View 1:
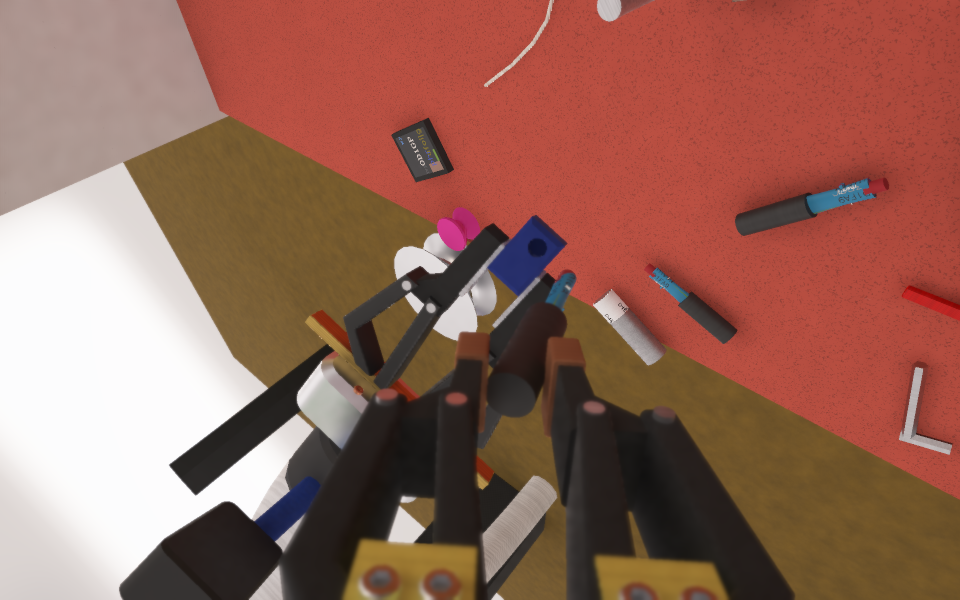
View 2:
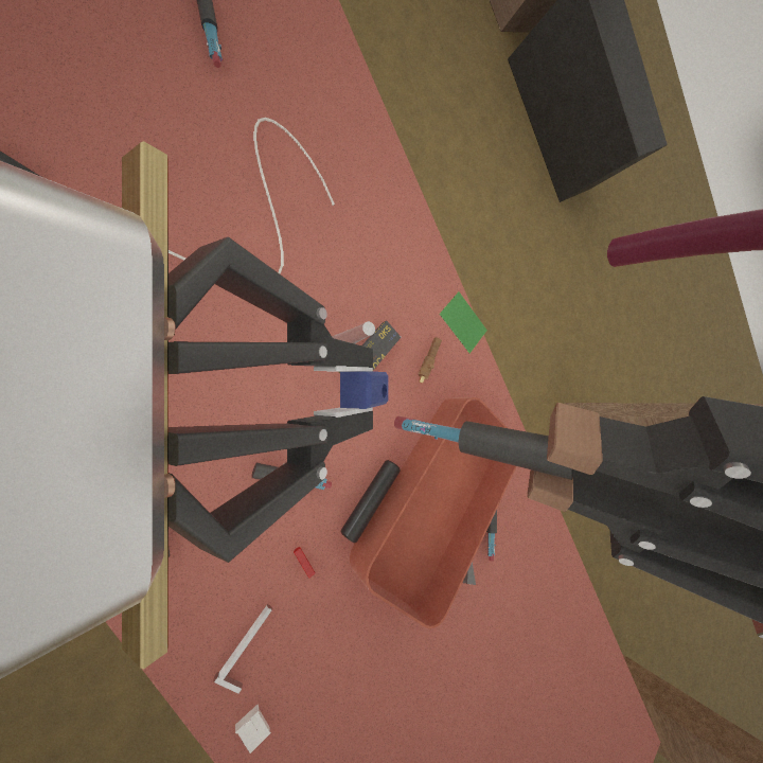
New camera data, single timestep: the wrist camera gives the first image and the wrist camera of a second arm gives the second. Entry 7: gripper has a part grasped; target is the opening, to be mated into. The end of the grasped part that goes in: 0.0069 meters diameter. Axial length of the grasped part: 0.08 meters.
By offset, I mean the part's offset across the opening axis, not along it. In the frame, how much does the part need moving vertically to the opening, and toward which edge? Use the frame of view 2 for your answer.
16.7 mm, toward the top edge

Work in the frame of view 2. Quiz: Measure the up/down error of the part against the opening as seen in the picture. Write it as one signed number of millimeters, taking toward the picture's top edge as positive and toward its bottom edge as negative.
-16.7 mm

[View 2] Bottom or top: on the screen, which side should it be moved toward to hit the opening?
top

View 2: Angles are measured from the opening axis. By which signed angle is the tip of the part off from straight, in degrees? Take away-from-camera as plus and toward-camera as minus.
+16°

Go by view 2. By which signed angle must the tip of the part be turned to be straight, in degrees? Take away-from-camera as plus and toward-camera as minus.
-16°

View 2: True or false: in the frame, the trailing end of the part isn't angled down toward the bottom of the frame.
False

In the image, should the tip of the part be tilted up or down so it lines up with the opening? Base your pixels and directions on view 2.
down

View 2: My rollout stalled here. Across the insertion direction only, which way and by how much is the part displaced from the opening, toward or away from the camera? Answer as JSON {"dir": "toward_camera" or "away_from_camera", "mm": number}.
{"dir": "away_from_camera", "mm": 2.4}

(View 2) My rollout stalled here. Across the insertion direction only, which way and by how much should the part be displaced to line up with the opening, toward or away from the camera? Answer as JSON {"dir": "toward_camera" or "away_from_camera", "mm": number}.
{"dir": "toward_camera", "mm": 2.4}
